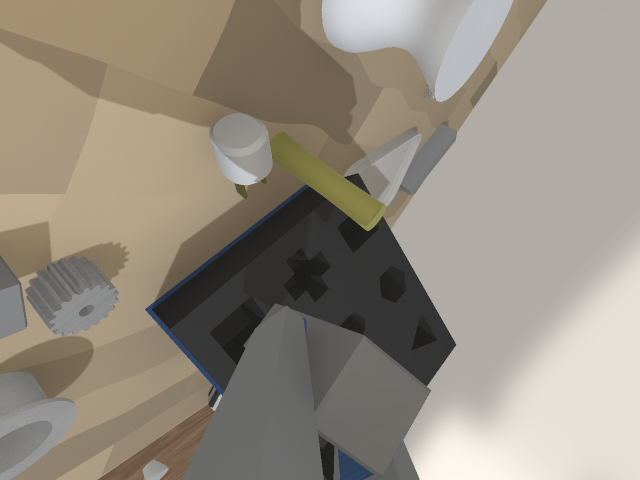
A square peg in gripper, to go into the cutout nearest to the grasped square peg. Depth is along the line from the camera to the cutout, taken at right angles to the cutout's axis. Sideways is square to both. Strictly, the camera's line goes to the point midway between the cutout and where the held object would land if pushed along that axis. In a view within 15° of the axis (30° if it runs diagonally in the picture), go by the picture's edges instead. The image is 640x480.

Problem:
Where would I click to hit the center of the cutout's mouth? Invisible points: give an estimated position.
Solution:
(246, 333)
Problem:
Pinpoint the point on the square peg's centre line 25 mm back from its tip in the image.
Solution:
(295, 350)
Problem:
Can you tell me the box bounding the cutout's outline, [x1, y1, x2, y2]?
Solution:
[209, 295, 279, 370]
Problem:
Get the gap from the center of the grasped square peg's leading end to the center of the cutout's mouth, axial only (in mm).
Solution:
20.6
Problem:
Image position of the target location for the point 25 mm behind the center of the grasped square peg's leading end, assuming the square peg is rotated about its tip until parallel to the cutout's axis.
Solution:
(307, 352)
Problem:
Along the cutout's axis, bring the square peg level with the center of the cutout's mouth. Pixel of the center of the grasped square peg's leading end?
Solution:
(259, 329)
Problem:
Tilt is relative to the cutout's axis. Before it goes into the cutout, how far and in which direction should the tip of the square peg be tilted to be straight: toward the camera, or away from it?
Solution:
11° toward the camera
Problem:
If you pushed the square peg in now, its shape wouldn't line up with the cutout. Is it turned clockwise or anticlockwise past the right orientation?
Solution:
It's turned anticlockwise past it.
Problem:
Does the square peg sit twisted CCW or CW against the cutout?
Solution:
It sits twisted 13° CCW.
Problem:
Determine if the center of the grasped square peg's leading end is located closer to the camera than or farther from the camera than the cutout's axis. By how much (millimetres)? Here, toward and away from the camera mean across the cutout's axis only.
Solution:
5.2 mm farther
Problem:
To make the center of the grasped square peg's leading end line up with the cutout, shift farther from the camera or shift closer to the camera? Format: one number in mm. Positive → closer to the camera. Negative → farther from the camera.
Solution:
5.2
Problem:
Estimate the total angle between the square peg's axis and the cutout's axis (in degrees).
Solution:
12
